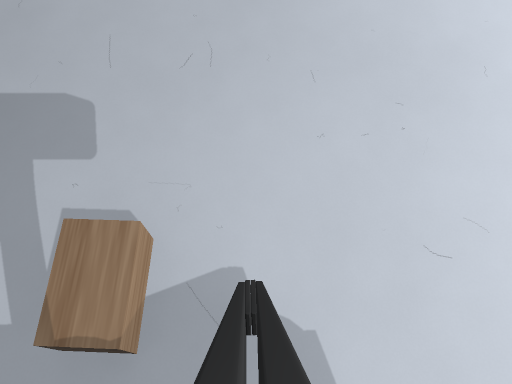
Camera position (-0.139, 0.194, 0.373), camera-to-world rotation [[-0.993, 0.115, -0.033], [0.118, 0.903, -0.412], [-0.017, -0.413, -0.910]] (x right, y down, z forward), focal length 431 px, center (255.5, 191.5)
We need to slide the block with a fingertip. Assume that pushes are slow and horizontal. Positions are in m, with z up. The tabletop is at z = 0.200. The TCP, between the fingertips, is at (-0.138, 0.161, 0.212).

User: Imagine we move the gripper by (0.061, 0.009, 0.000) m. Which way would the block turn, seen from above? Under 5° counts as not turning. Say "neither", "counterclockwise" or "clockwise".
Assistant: clockwise
